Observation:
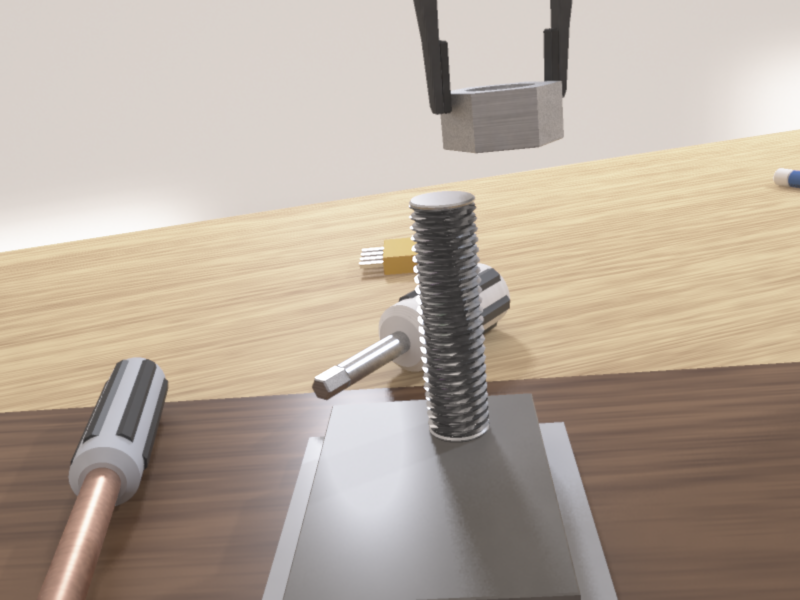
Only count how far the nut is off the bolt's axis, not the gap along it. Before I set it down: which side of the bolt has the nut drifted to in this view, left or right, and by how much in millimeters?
Right, 15.3 millimeters
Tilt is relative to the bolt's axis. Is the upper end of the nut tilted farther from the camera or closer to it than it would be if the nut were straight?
farther
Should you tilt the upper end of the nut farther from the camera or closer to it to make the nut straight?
closer
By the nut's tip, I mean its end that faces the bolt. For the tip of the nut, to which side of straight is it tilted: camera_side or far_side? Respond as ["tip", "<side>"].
["tip", "camera_side"]
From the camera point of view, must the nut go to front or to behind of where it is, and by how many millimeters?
To front, 17.6 mm
